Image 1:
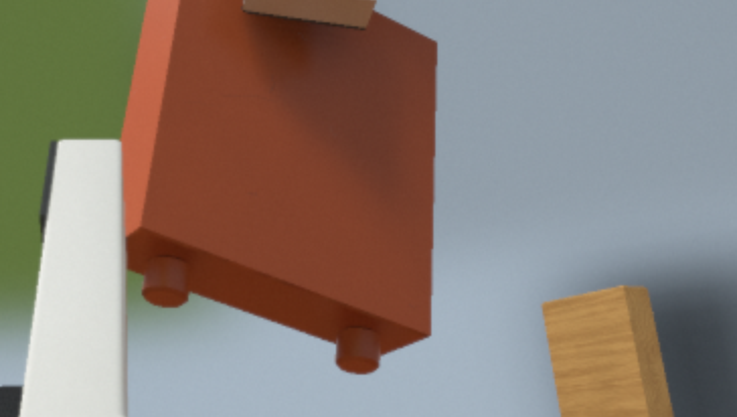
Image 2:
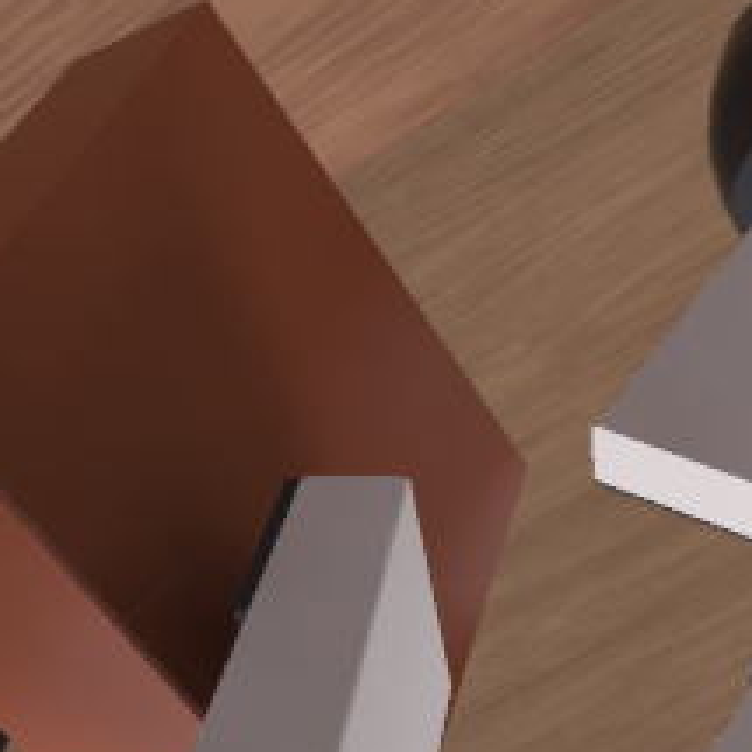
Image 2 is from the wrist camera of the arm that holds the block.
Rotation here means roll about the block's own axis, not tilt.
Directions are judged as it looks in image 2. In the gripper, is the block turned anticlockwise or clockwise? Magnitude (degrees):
24 deg anticlockwise
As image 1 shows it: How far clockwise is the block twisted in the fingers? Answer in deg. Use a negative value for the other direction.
24
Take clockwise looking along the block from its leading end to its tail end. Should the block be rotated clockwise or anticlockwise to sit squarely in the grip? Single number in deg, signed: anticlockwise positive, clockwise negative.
24
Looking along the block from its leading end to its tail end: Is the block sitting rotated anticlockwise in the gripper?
no
